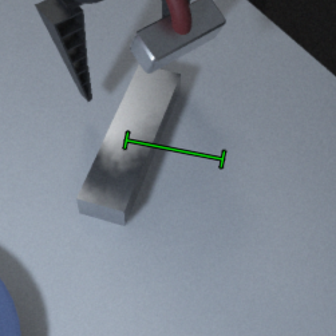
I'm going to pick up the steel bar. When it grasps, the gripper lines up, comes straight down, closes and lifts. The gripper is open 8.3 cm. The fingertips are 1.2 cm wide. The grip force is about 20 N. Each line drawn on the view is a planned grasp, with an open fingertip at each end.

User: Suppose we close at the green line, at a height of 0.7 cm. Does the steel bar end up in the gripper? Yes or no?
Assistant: No
